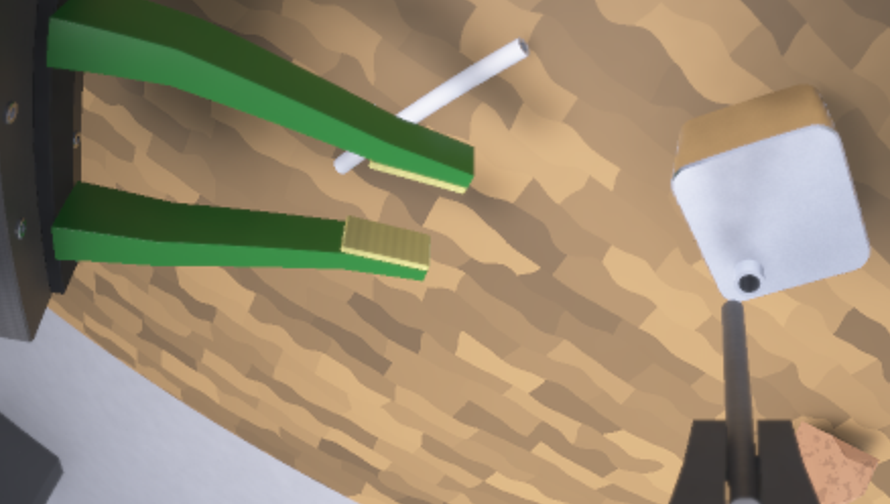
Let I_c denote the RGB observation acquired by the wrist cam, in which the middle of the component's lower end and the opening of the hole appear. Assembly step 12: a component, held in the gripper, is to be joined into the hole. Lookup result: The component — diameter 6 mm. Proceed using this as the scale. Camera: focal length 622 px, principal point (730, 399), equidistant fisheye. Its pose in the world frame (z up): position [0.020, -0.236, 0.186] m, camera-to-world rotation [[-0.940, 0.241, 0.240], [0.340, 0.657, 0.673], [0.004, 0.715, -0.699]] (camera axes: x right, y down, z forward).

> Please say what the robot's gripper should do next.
Tilt the component's back end 3° farther from the camera, pivoting on its tip. Move the component 4.8 mm right and 0.7 mm closer to the camera. Then guide it straight in.

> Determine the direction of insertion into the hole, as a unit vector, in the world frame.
[0.00, 0.00, -1.00]

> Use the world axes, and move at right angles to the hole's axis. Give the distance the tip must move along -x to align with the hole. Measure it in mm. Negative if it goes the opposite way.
+4.8

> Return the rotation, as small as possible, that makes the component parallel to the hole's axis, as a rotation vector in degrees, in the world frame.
[-2, 2, 0]

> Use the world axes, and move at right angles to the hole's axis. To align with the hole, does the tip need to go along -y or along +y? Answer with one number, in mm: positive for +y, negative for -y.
+0.8

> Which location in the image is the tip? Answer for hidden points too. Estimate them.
(732, 309)

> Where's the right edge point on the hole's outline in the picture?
(760, 283)

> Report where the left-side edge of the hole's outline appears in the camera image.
(738, 284)

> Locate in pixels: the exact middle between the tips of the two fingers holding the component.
(741, 437)

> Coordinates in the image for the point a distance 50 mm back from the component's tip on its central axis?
(741, 447)

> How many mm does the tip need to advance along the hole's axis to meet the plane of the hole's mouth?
10.8 mm

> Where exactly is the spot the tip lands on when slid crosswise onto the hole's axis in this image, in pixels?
(750, 306)

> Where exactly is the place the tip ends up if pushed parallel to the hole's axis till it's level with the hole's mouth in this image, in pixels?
(732, 286)

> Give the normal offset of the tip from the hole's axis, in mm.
4.8 mm
